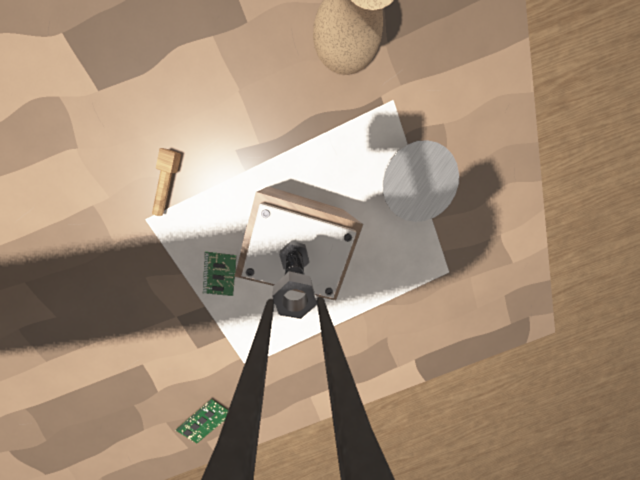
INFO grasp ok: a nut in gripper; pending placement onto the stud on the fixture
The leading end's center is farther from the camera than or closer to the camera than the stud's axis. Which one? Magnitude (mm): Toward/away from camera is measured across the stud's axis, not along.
0.0 mm
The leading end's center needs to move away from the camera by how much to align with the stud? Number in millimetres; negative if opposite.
0.0
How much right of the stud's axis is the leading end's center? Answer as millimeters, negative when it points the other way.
0.0
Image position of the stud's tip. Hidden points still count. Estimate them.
(294, 275)
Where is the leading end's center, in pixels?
(294, 289)
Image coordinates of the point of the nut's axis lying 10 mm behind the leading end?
(295, 300)
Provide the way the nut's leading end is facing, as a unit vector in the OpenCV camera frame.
[-0.12, -0.31, 0.94]
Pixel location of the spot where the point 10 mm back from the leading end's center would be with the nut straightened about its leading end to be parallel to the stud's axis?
(294, 299)
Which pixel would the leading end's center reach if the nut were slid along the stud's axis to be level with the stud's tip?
(294, 275)
